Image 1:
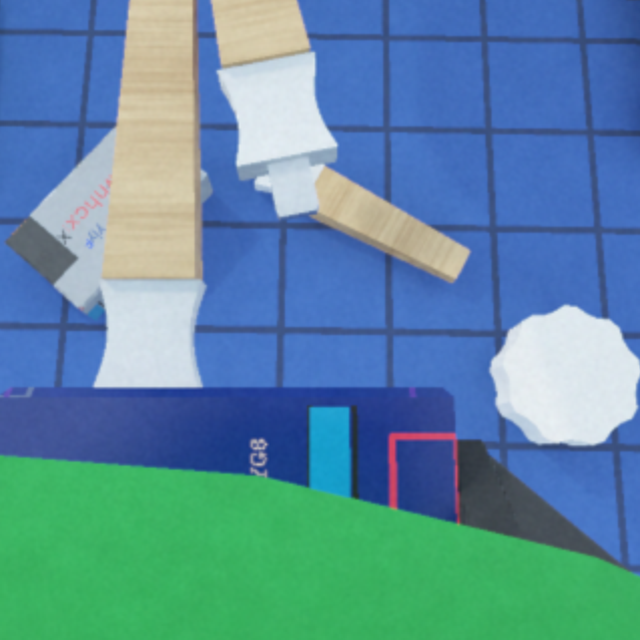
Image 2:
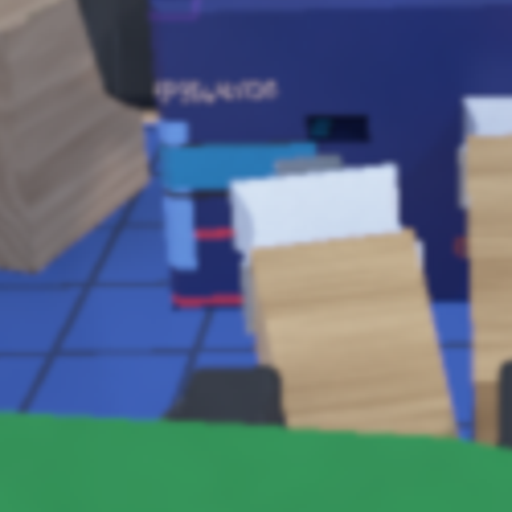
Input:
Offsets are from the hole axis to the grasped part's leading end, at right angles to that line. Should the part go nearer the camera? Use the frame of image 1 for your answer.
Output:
No

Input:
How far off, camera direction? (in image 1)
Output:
4.0 mm too close to the camera.

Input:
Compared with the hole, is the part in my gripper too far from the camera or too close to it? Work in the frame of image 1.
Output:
It's too close to the camera.

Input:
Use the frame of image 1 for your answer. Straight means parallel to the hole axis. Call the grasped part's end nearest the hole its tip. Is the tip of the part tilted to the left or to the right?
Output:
The tip is tilted to the right.

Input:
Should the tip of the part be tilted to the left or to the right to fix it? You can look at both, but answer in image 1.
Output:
The tip should be tilted to the left.

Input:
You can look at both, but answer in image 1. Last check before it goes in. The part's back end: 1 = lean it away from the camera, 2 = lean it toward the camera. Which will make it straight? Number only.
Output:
2

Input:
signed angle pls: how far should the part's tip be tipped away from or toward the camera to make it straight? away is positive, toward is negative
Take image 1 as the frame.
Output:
+4.5°
